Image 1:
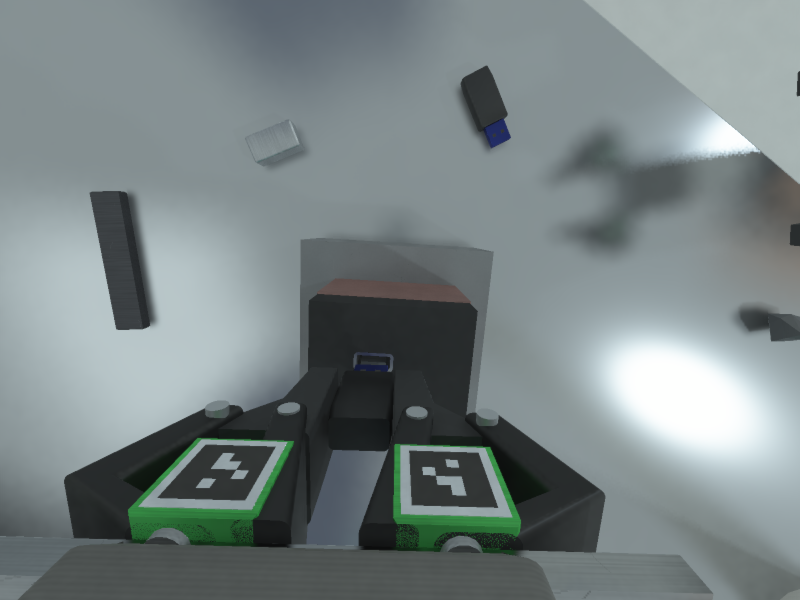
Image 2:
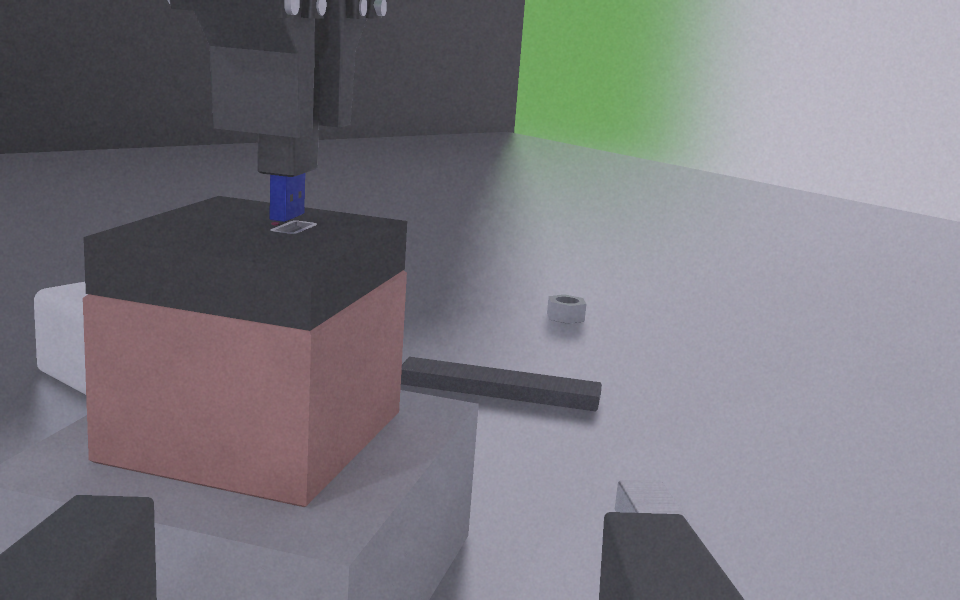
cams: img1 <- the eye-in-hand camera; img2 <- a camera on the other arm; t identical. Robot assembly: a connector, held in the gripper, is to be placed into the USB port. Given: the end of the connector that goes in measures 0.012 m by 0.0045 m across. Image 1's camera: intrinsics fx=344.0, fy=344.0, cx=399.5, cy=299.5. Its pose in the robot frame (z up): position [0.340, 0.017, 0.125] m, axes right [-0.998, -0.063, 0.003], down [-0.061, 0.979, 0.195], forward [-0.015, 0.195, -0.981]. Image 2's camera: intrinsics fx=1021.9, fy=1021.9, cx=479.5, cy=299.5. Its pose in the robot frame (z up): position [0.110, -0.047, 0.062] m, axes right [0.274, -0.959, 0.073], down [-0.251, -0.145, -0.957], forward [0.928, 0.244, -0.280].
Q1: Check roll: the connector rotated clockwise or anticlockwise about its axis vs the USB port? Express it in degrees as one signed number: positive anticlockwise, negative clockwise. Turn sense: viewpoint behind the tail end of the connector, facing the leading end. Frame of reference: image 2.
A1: 1.6
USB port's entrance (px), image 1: x=373, y=362
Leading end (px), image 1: x=371, y=370
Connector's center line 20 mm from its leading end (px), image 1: x=366, y=395
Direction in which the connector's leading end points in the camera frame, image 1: [0.00, -0.20, 0.98]
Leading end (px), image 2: x=287, y=216
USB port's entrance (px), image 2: x=294, y=227
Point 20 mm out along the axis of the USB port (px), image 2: x=296, y=149
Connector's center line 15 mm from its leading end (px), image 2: x=288, y=159
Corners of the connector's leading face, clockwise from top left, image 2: x=269, y=220, x=289, y=211, x=304, y=213, x=285, y=222
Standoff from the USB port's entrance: 2.4 mm
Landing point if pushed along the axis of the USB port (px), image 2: x=287, y=225
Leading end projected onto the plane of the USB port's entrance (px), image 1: x=372, y=367
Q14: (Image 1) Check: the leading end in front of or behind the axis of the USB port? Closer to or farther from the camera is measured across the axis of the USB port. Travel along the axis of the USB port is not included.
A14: Behind
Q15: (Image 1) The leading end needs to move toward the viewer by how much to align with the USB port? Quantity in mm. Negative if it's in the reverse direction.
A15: 2.2
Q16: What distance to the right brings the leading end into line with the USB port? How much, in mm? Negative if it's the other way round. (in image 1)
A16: 0.1
